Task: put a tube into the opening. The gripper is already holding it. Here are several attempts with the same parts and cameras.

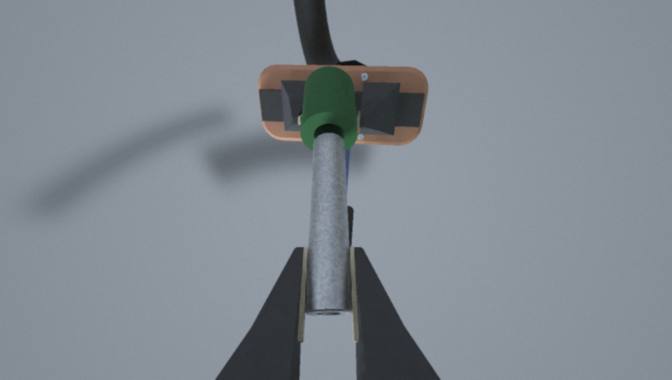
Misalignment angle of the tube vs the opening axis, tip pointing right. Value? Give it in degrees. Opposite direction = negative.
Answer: 0

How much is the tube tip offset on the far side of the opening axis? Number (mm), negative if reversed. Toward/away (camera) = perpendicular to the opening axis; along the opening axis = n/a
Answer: 0.0
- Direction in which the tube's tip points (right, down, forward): [-0.01, -0.84, 0.55]

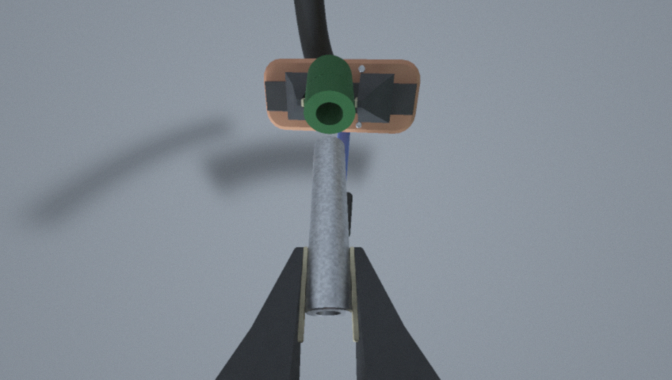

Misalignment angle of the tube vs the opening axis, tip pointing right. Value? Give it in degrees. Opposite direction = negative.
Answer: 0

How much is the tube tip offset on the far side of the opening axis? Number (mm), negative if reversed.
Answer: 0.0
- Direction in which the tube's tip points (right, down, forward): [-0.01, -0.81, 0.58]

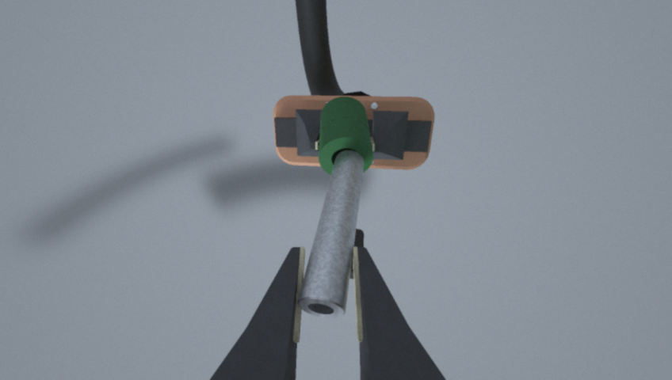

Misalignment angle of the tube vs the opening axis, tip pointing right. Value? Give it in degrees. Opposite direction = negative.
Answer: 9

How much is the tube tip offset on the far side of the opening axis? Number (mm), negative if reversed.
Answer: 0.5
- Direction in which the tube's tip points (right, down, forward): [0.16, -0.69, 0.71]

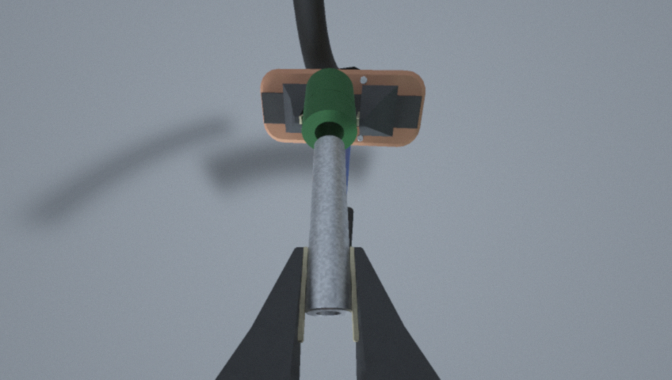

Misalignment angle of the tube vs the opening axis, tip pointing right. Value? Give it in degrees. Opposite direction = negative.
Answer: 0

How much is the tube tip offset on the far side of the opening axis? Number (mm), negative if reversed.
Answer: 0.0
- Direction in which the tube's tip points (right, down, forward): [-0.01, -0.82, 0.58]

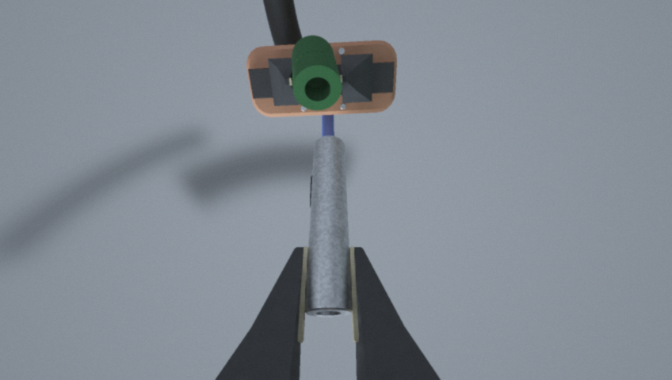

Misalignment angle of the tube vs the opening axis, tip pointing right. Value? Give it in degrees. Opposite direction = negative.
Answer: 7

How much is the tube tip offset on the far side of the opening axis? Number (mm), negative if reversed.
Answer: 3.5
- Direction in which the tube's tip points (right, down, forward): [-0.01, -0.82, 0.58]

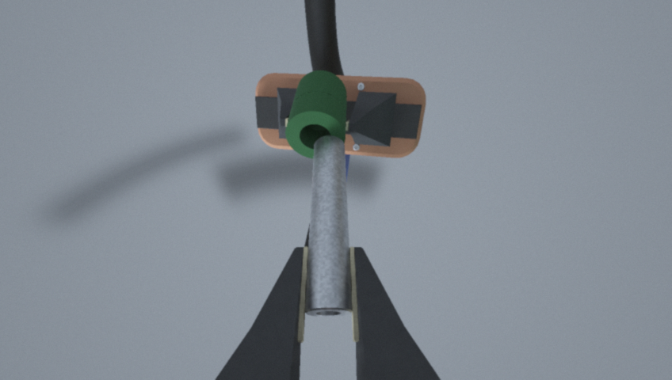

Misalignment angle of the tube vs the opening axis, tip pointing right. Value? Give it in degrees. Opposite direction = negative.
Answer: -4

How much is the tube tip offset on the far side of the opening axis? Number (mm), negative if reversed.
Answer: 4.3
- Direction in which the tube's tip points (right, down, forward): [-0.01, -0.82, 0.58]

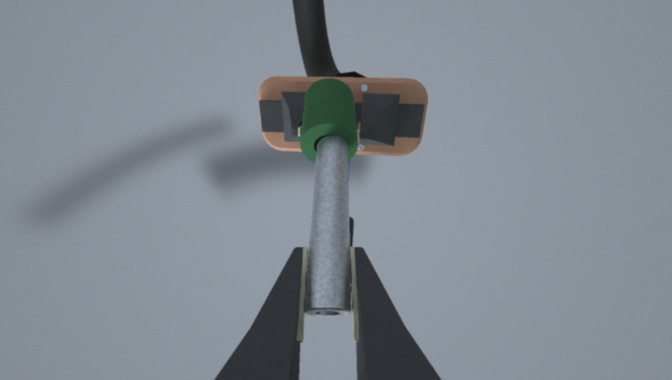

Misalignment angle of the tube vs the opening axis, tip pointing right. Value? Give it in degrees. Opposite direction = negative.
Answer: 1

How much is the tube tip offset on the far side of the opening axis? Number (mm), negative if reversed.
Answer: -0.6
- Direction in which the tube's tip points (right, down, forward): [0.01, -0.82, 0.58]

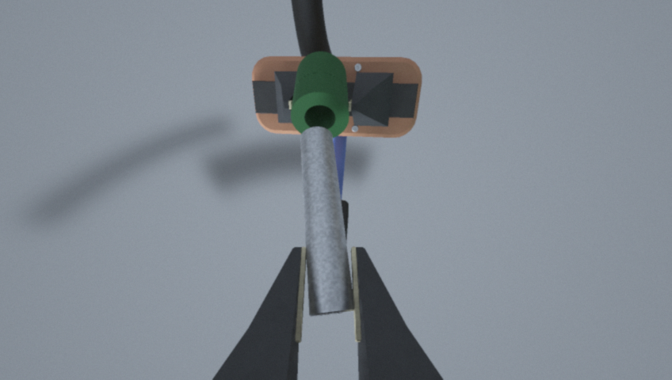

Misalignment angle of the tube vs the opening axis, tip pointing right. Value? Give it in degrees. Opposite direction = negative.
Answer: -6

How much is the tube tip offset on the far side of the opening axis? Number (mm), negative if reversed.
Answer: 1.7
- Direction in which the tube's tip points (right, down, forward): [-0.11, -0.88, 0.47]
